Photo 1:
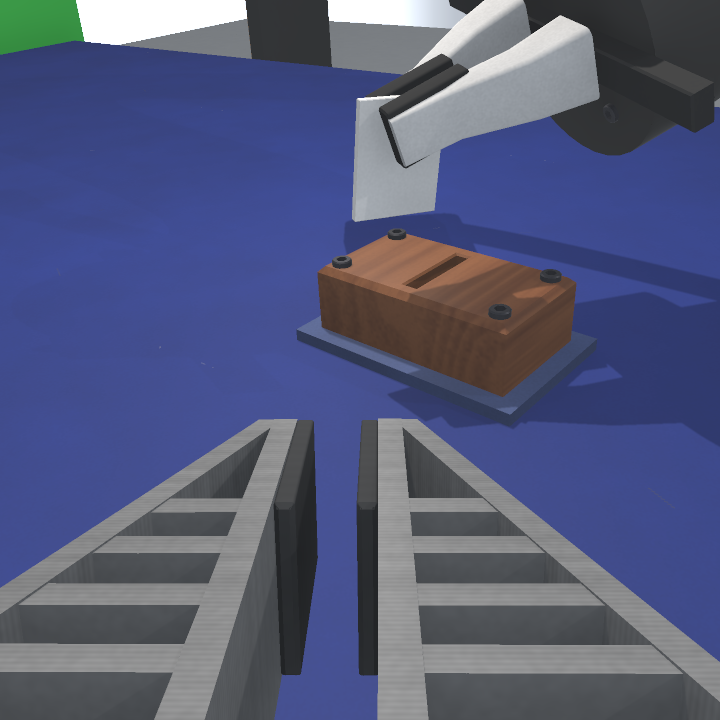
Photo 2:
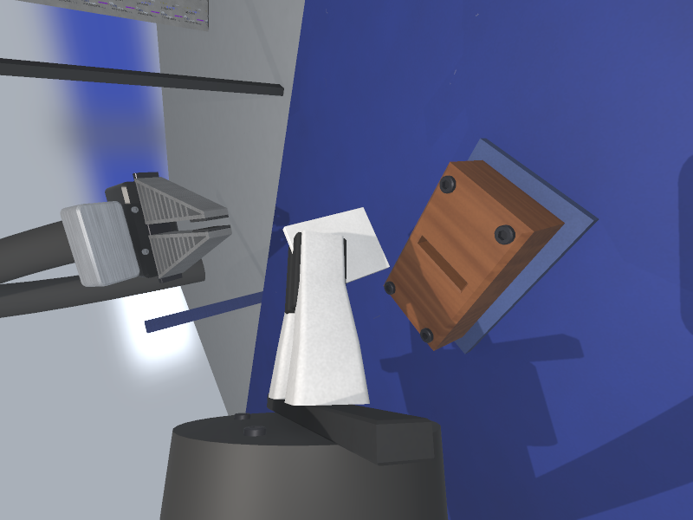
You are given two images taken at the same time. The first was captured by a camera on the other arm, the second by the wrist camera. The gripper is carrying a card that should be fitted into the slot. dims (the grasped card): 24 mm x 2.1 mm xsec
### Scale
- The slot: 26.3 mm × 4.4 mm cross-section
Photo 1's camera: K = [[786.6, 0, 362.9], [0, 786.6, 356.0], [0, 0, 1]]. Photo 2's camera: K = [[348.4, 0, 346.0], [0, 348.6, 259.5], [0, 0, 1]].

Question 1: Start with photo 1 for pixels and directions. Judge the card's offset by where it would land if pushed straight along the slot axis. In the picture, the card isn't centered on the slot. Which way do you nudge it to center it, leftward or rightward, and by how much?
Rightward, 12.1 mm
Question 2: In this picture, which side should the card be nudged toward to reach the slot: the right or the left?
It should be nudged toward the right.
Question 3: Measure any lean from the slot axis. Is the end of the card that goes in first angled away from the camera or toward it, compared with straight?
away
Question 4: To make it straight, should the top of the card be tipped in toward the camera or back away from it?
It should be tipped 2.5 degrees back away from the camera.
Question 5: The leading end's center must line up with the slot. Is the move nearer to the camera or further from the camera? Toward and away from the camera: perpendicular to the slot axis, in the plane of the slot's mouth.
further
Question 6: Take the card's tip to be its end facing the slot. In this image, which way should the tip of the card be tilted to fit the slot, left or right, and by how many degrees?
Right, 5.3 degrees
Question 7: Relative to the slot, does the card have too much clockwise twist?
Yes.
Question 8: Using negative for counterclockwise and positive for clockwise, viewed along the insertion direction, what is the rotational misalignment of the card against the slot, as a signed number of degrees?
+25.4°
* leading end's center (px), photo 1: (393, 215)
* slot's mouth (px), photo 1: (437, 270)
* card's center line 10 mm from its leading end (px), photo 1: (396, 179)
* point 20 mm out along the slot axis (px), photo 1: (437, 205)
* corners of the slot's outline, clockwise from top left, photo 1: (404, 283), (456, 253), (468, 256), (416, 287)
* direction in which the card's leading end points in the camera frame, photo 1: [-0.04, 0.83, 0.55]
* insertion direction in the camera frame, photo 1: [0.05, 0.86, 0.51]
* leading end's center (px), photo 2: (375, 237)
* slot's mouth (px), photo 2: (439, 262)
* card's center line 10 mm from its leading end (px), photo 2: (352, 244)
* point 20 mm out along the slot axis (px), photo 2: (401, 273)
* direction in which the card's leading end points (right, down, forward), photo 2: [0.83, -0.27, 0.49]
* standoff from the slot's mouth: 21.6 mm
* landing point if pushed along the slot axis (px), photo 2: (417, 229)
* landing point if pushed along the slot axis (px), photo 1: (395, 286)
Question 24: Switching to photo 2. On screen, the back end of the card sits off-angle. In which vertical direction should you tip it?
Up
